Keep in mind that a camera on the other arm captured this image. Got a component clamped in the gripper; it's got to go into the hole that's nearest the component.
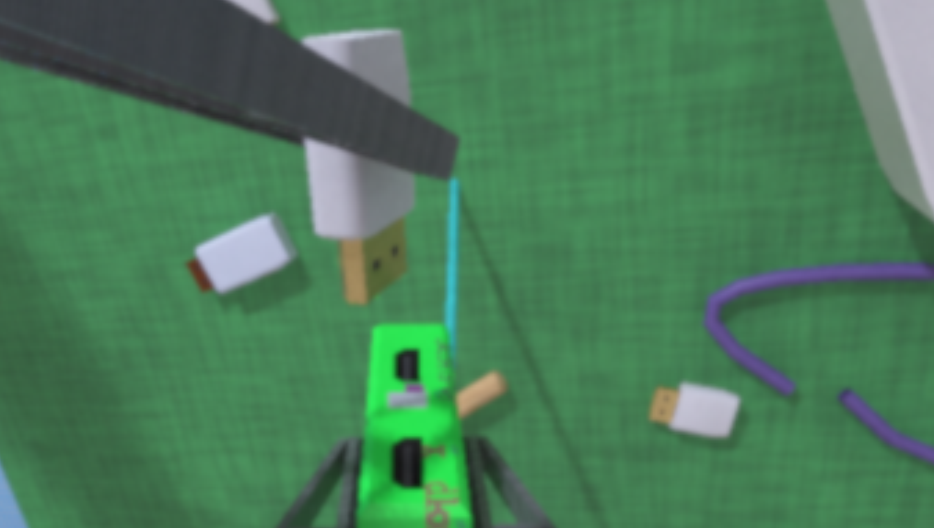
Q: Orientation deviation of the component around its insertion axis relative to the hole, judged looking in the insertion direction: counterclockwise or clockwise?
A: clockwise
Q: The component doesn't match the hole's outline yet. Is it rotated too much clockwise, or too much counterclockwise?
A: It's rotated too much clockwise.
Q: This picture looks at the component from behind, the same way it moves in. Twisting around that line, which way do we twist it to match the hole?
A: Counterclockwise.
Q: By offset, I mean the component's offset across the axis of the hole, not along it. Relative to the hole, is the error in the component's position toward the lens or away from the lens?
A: Away from the lens
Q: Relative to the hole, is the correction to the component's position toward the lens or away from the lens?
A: Toward the lens
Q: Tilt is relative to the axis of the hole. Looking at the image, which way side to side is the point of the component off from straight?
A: Right
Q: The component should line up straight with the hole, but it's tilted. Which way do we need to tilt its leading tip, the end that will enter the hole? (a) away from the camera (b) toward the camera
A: a
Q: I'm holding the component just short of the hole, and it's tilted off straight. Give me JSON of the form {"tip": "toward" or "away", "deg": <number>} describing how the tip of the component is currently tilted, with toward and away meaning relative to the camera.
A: {"tip": "toward", "deg": 2}
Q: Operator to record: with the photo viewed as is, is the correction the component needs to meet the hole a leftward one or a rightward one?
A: Rightward
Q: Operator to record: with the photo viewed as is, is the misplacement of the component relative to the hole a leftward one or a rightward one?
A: Leftward
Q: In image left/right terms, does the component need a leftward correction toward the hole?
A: No
